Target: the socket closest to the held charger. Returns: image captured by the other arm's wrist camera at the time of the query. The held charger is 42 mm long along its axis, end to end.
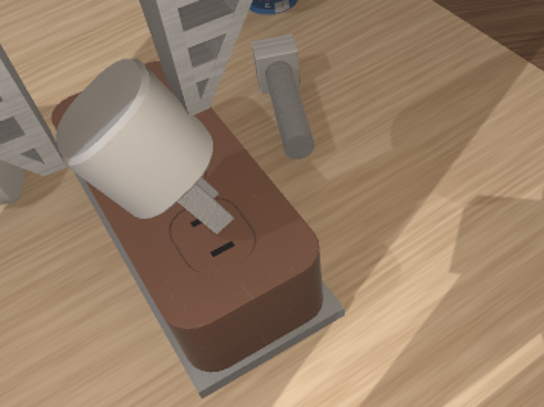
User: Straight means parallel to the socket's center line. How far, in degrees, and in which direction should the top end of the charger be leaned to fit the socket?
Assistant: 26° to the right

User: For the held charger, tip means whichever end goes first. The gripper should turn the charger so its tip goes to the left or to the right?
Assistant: So the tip goes to the left.

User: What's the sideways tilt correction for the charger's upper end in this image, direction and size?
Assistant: Right, 26°

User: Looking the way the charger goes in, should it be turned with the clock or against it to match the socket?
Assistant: Against it

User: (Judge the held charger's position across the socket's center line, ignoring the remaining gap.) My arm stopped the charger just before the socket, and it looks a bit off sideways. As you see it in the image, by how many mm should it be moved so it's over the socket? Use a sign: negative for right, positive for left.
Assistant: +3.3 mm

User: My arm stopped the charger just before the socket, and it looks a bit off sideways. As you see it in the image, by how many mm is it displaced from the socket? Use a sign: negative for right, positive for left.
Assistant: -3.3 mm

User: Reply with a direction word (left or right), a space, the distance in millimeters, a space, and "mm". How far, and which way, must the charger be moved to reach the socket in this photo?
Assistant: left 3.3 mm
